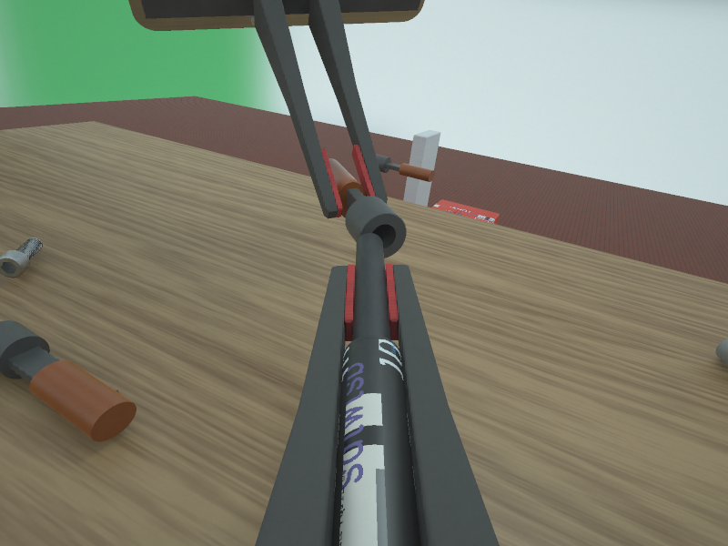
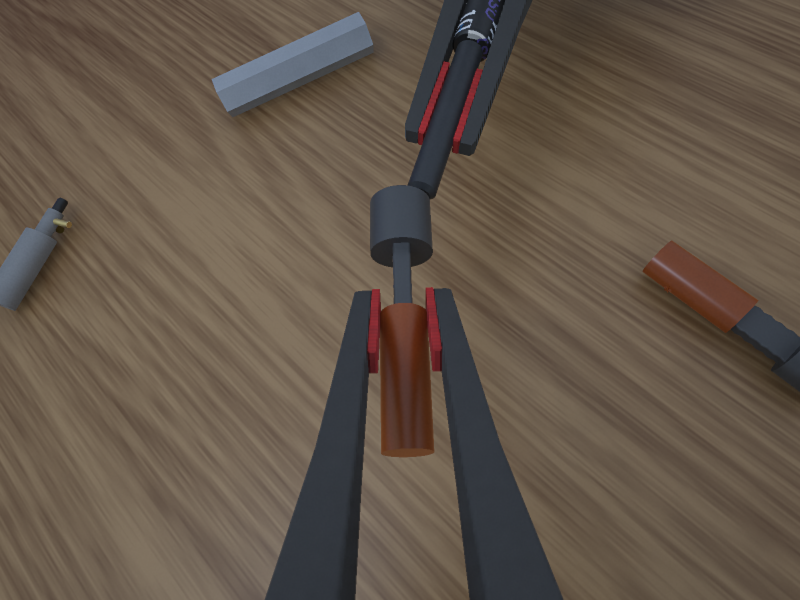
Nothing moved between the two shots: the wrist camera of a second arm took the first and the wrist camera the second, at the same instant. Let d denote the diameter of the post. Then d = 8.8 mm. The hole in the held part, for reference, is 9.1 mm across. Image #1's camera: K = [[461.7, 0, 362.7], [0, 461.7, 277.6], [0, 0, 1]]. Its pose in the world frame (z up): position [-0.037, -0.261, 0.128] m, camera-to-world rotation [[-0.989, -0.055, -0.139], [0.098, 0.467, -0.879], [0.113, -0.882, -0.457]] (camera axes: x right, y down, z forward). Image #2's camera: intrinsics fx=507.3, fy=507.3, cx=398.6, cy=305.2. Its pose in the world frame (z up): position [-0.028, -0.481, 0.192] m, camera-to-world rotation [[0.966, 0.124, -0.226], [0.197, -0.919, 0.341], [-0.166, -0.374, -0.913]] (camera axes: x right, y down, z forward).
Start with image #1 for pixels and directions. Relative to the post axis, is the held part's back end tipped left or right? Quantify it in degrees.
19° left

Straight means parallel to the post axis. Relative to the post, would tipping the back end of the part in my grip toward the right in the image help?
Yes

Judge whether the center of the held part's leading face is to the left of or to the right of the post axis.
Right

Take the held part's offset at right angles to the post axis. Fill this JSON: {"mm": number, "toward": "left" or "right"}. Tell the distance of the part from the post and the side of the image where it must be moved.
{"mm": 4.7, "toward": "left"}

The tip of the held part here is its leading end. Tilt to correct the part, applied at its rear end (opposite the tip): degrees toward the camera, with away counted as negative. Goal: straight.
-3°

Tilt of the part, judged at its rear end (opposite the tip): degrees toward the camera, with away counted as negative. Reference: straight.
3°
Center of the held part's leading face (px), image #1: [383, 236]
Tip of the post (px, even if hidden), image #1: [369, 243]
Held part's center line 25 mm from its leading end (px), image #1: [360, 210]
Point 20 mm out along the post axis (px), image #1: [369, 220]
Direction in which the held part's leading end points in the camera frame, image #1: [0.32, 0.48, -0.82]
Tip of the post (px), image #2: [420, 194]
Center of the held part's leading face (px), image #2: [400, 202]
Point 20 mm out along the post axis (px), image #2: [399, 253]
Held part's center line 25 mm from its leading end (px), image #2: [402, 280]
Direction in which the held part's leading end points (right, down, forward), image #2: [-0.03, -0.92, 0.40]
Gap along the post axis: 4.4 mm
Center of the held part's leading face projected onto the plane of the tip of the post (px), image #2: [404, 190]
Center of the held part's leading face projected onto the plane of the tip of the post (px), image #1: [383, 242]
